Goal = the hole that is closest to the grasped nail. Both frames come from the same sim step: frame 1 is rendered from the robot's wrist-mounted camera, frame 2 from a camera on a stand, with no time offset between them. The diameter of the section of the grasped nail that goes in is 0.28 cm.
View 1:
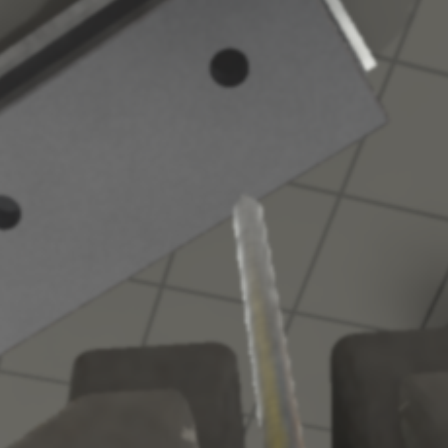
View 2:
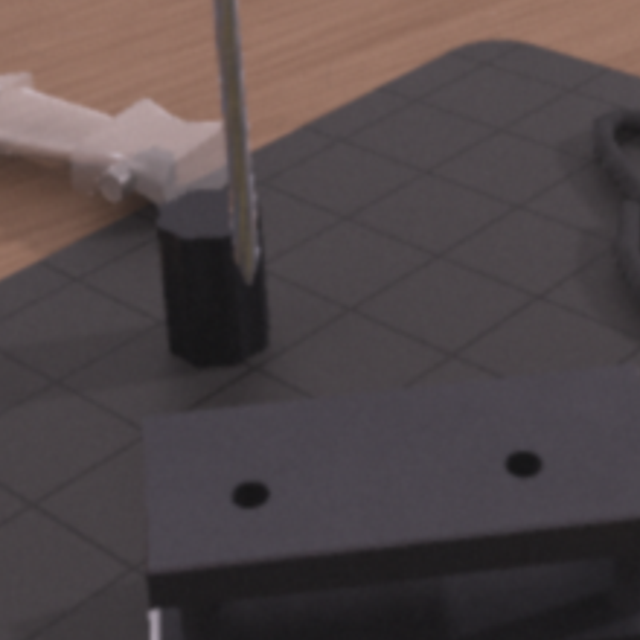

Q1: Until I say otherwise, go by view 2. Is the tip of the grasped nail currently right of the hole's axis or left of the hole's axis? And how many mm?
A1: 1.9 mm right
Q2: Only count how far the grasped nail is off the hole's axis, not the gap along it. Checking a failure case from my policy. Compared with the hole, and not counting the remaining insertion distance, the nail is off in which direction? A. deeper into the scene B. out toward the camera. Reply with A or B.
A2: A
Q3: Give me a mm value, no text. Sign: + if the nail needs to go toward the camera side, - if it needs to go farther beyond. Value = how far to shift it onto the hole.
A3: 3.9
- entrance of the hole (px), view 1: (229, 68)
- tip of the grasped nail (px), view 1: (245, 194)
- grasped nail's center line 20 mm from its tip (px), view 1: (259, 287)
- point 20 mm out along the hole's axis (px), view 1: (237, 125)
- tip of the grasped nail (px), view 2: (249, 284)
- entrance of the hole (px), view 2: (250, 494)
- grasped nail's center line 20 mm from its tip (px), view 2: (236, 138)
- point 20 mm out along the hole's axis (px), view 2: (238, 363)
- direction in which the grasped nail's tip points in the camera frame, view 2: [0.04, 0.89, 0.45]
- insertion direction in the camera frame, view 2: [0.04, 0.89, 0.46]
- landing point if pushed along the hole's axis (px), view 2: (264, 470)
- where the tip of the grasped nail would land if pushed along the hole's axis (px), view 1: (233, 103)
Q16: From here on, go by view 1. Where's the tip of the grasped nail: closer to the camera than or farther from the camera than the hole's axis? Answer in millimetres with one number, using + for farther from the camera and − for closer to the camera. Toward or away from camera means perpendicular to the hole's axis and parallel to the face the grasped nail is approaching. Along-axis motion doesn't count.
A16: 4.3
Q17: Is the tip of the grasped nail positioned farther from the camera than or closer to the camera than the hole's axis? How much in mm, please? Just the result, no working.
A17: 4.3 mm farther
